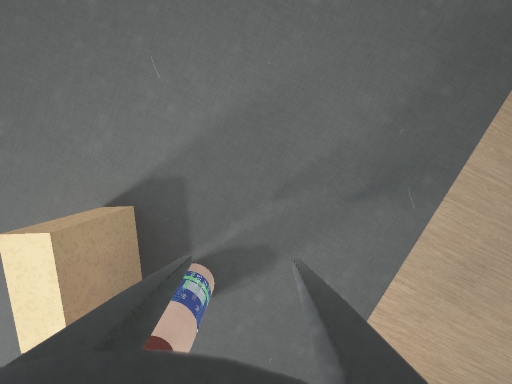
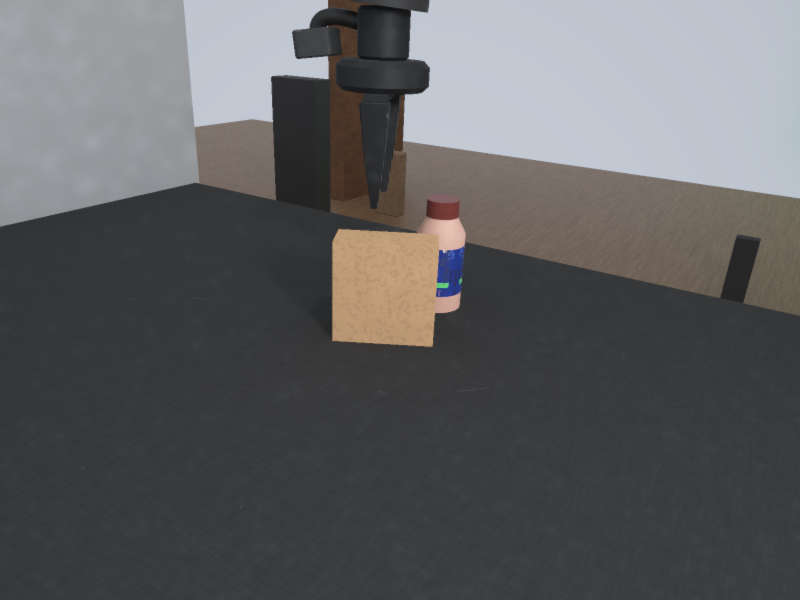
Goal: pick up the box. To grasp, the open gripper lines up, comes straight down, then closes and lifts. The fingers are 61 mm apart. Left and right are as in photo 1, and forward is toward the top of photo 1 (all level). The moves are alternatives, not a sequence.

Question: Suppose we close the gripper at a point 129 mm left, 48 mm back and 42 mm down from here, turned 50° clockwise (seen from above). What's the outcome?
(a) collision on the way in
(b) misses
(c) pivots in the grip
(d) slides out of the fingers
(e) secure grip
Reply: a

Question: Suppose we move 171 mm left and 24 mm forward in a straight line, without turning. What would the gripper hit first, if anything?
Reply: The box

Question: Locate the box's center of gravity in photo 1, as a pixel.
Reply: (89, 264)
